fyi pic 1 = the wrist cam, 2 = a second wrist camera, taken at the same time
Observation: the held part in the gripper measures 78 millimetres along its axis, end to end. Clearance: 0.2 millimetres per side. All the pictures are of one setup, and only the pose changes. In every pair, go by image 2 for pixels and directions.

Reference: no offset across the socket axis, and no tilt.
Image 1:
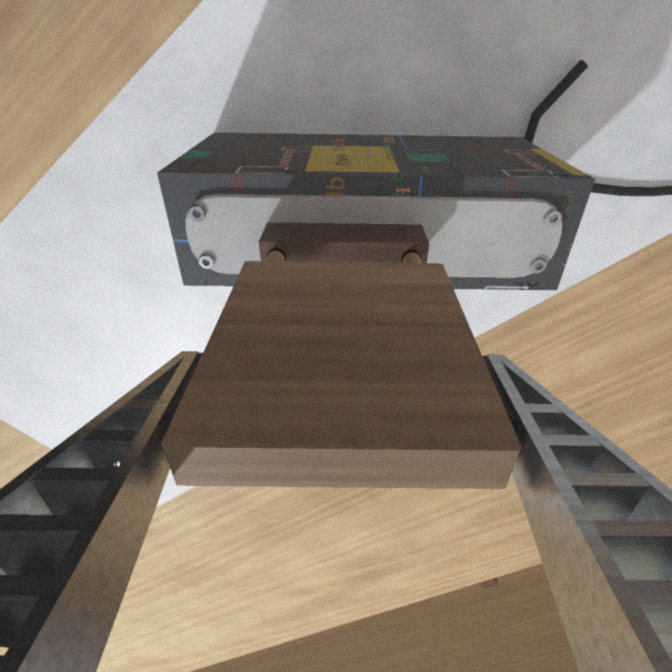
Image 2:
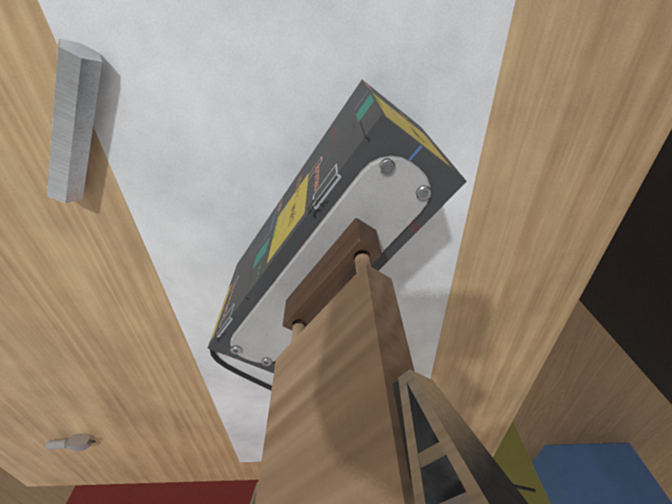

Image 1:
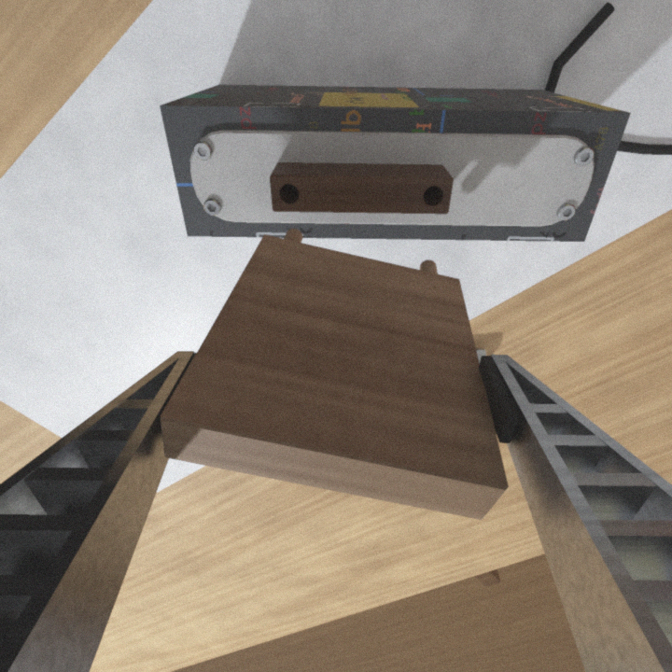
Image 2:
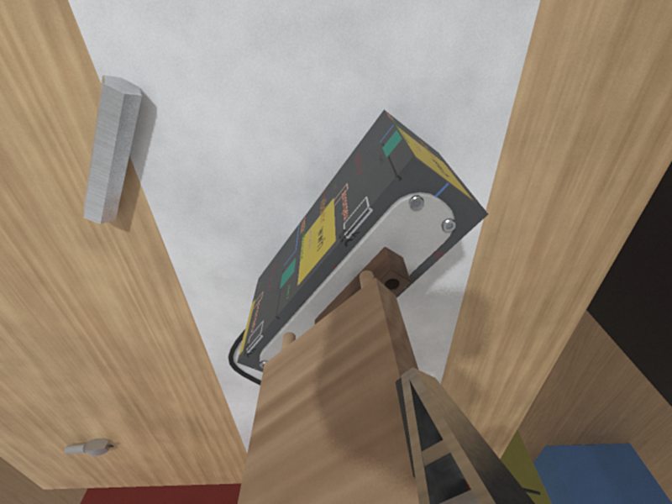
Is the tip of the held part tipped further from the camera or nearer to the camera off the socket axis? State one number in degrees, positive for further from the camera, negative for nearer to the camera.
6
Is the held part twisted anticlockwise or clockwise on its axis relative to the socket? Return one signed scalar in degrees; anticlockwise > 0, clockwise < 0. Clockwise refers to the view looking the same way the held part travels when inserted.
-11
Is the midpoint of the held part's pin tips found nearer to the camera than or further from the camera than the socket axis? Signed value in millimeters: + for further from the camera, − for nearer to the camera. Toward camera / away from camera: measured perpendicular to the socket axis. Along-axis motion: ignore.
-9.3
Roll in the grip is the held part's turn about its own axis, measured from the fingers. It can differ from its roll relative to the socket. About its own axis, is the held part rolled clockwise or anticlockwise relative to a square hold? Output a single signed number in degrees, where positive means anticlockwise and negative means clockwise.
-11
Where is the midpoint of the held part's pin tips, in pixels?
[325, 307]
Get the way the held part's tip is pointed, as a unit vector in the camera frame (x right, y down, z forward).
[-0.02, -0.49, 0.87]

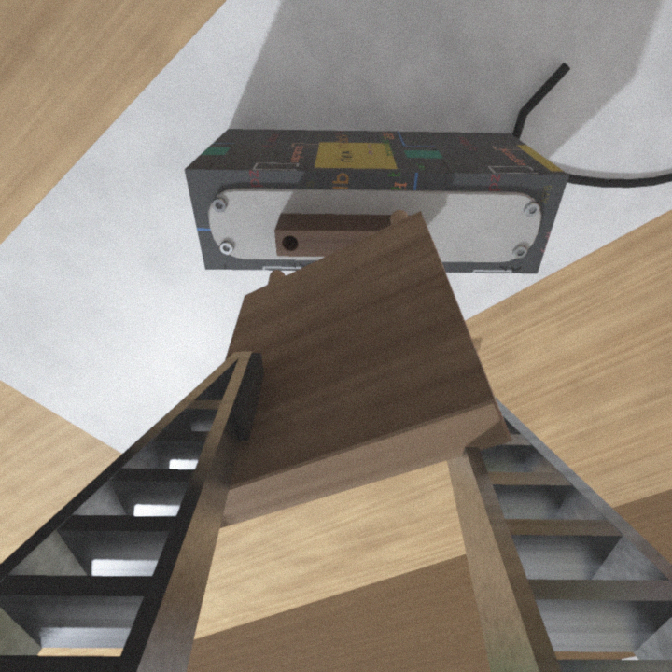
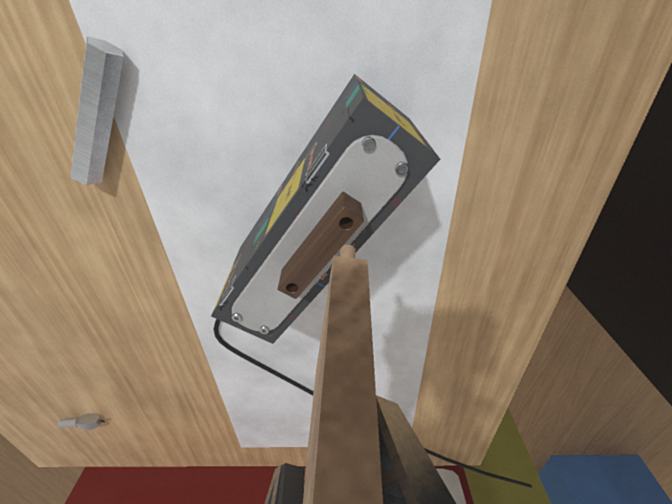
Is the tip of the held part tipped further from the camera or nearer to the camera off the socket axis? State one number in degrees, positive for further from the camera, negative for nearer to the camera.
0
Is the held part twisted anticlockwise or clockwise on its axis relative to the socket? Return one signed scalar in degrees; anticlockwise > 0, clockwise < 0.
28
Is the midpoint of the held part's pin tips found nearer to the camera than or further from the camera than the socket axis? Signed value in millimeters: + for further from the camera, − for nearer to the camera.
1.2
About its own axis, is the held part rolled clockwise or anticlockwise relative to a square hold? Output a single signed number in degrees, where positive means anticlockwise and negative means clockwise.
28
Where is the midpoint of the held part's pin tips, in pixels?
[339, 295]
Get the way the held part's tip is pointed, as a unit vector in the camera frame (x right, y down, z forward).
[0.05, -0.56, 0.83]
